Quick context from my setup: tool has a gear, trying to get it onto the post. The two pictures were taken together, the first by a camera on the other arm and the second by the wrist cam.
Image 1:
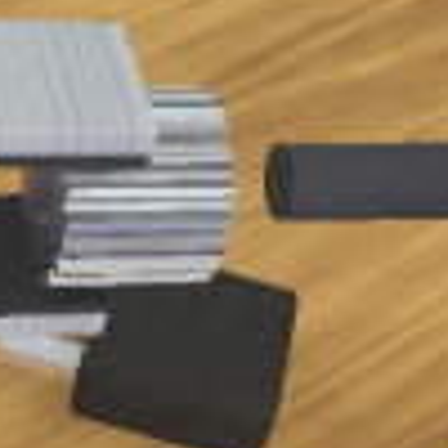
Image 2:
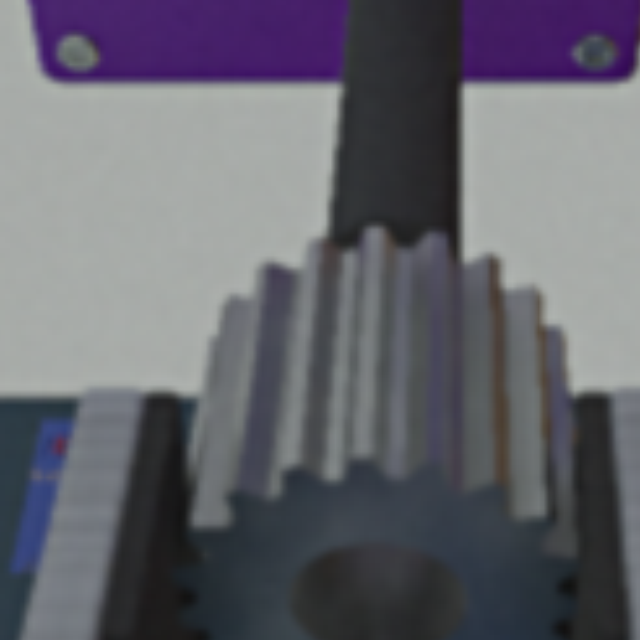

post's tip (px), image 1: [278, 182]
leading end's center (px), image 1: [201, 184]
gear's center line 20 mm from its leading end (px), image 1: [68, 185]
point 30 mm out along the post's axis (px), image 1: [82, 185]
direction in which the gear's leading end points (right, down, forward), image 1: [0.97, -0.01, 0.26]
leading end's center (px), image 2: [388, 369]
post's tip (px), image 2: [392, 273]
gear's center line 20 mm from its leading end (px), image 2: [379, 562]
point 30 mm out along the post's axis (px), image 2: [379, 539]
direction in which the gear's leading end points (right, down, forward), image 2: [0.00, -0.64, 0.77]
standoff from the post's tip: 12.1 mm
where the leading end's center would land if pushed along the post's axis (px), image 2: [393, 273]
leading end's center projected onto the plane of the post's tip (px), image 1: [278, 183]
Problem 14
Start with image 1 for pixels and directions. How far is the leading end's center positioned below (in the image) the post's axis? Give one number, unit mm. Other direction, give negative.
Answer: 0.1
